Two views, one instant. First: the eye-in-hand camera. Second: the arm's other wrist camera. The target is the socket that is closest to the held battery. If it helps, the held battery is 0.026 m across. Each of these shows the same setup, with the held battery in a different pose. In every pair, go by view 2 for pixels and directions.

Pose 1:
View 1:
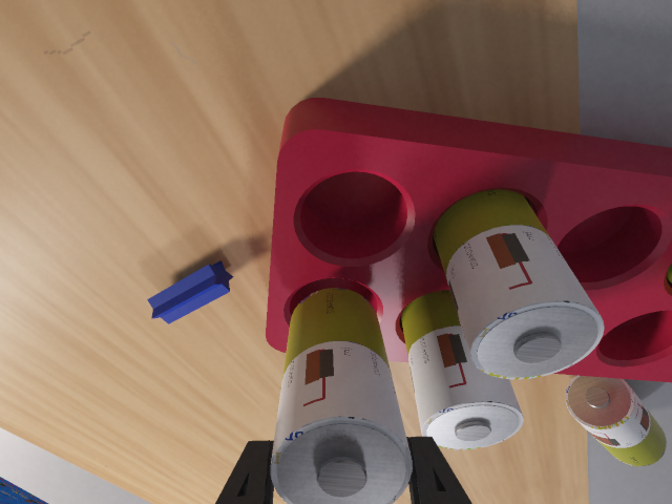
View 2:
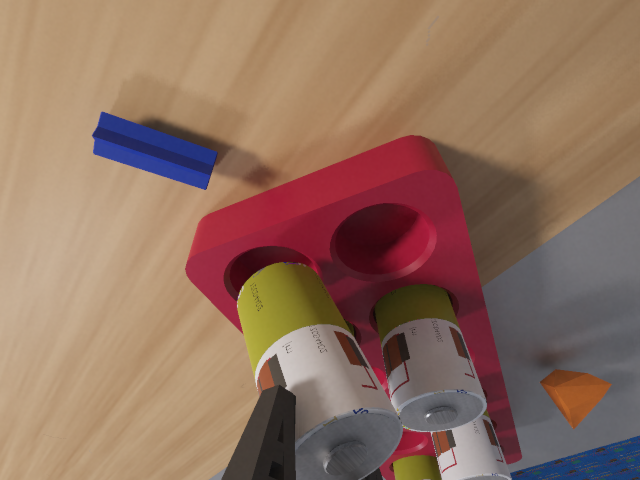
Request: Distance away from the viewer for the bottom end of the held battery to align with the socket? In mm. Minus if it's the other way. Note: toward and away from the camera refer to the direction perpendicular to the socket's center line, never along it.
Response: 1.7
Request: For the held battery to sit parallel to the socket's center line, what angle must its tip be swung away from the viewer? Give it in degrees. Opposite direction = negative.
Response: -12
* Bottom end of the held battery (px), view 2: (281, 297)
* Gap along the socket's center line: 7.6 mm

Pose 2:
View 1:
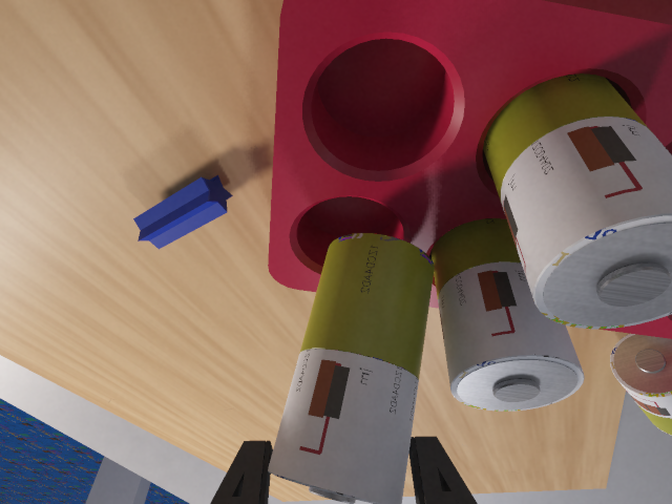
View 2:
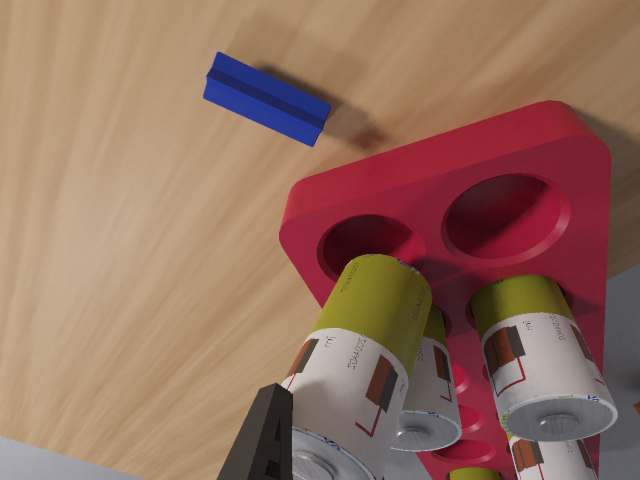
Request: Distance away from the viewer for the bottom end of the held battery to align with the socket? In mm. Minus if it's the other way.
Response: -6.5
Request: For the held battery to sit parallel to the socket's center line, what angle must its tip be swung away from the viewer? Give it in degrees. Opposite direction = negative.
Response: -3
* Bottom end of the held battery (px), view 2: (385, 288)
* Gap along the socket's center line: 6.6 mm
